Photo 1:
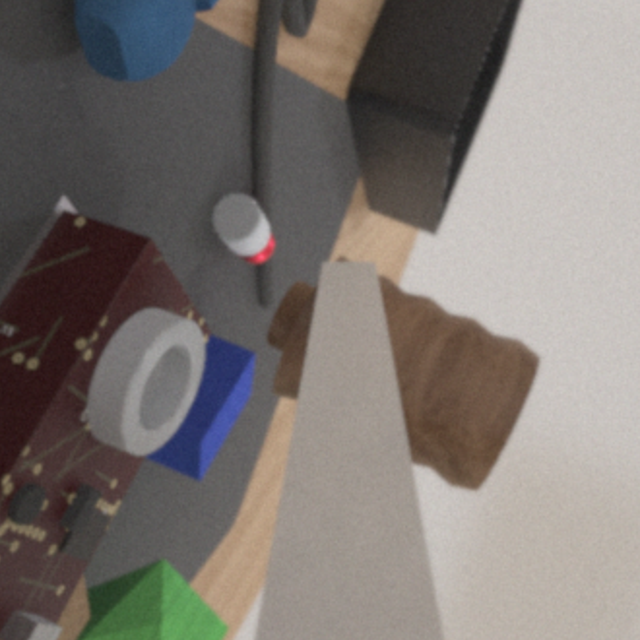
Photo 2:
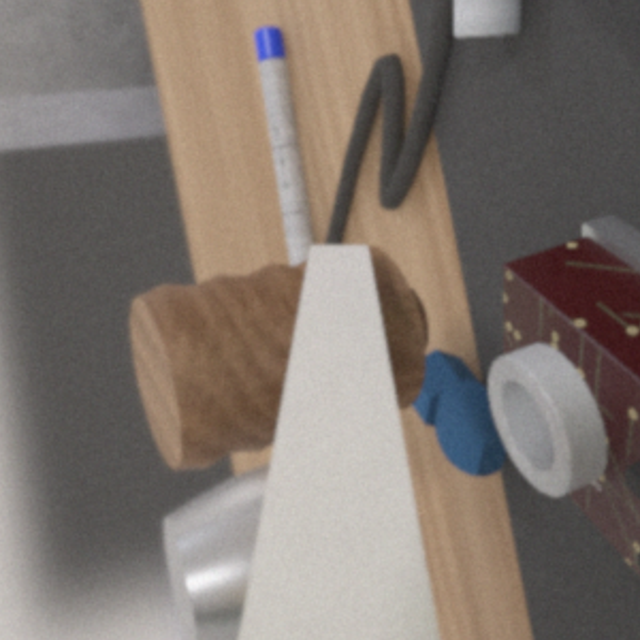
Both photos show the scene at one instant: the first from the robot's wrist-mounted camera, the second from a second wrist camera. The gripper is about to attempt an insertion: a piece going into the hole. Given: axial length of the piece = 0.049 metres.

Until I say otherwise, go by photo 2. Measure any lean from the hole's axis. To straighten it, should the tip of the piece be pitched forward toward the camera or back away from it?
The tip should be pitched forward toward the camera.
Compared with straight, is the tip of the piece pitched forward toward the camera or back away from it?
The tip is pitched back away from the camera.
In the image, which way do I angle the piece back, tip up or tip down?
Tip up
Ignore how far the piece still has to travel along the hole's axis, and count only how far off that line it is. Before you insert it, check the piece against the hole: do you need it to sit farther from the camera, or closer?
Closer
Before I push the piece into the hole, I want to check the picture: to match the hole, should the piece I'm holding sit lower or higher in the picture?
lower
